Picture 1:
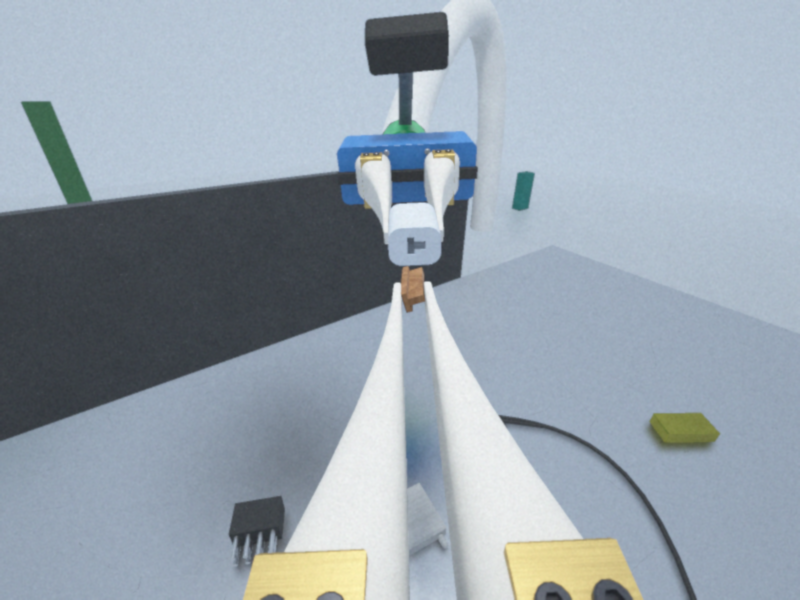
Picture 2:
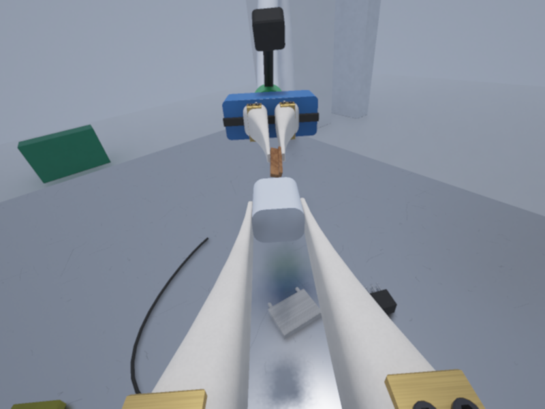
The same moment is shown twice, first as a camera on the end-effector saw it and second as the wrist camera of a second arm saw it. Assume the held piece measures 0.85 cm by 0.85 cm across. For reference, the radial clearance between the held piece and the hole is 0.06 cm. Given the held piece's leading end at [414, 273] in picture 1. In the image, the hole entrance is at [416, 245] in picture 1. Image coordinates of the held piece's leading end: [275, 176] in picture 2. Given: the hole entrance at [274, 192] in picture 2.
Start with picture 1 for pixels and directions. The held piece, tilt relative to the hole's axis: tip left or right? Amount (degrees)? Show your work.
Tip at [414, 273]
30 mm back along its center line: [413, 295]
If it were straight, that would be at [417, 308]
The difference has a component of 2.0 px left
At about 2.44 px/mm, that's 2.0 / 2.44 = 0.8 mm
Its tail end leans asin(0.8 / 30) = 2° that way, so its tip points right
Final answer: Right, 2°

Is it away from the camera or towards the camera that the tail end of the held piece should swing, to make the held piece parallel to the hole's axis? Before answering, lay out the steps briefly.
Tip at [414, 273]
30 mm back along its center line: [413, 295]
If it were straight, that would be at [417, 308]
The difference has a component of 13.0 px towards the camera
At about 2.03 px/mm, that's 13.0 / 2.03 = 6.4 mm
Its tail end leans asin(6.4 / 30) = 12° that way, so its tip points away from the camera
Final answer: Away

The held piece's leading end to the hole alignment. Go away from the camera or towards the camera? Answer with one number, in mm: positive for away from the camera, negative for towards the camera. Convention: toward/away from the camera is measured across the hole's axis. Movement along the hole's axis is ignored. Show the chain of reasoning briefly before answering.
Picture 1: tip at [414, 273], hole at [416, 245]
Picture 2: tip at [275, 176], hole at [274, 192]
Let g be the gap along the axis, d the offset away from picture 1's camera, and s the offset to the right in picture 1
s ≈ -2.5 mm
In picture 1 it looks 12.7 mm out along the axis: 0.43 g + 0.9 d + 0.01 s = 12.7
In picture 2 it looks 12.0 mm out along the axis: 0.49 g - 0.87 d + 0.08 s = 12.0
Solving: g = 27.1 mm, d = 1.2 mm
Final answer: -1.2

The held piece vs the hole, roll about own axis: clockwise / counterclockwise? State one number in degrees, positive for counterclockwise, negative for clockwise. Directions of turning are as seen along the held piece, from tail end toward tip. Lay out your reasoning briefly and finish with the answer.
Across its tip, its midline runs from [405, 275] to [422, 270]
Matched to the hole, that would run from [405, 273] to [423, 272]
So it's rolled about 15° counterclockwise
Final answer: +15
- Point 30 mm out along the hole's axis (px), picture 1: [419, 273]
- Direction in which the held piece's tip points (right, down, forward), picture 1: [0.02, -0.38, 0.92]
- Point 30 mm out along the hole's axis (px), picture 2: [272, 173]
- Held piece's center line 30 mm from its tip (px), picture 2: [275, 154]
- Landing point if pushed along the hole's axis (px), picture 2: [277, 194]
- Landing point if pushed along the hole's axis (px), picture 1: [412, 248]

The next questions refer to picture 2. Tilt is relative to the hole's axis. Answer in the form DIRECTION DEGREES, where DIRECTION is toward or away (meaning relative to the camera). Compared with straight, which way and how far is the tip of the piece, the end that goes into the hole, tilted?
away 12

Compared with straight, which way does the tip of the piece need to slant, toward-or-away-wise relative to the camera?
Toward the camera
